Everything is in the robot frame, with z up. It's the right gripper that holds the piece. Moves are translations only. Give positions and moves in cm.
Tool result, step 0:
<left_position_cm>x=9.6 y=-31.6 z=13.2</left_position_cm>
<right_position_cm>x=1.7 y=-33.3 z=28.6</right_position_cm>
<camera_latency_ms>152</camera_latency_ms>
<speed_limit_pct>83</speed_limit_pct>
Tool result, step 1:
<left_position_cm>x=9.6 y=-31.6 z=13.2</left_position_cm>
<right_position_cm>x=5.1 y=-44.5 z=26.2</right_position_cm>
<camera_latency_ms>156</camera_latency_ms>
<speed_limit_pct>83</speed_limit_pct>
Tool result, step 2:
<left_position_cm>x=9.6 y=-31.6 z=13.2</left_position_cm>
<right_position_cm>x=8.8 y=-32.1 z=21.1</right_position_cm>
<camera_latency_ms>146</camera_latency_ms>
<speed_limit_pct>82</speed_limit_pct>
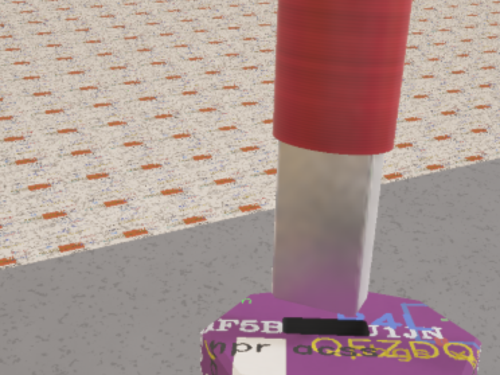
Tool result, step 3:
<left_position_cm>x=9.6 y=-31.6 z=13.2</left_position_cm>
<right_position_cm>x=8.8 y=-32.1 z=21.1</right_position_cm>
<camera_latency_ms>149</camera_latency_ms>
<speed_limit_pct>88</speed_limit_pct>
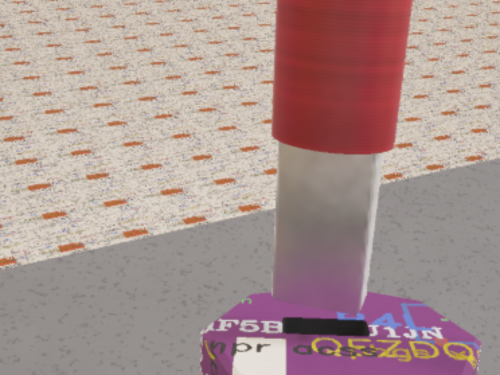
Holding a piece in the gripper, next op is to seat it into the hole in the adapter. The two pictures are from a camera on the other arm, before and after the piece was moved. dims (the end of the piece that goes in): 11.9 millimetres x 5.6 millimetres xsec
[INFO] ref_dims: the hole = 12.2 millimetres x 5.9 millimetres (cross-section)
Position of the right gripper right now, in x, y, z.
x=8.8 y=-32.1 z=21.1
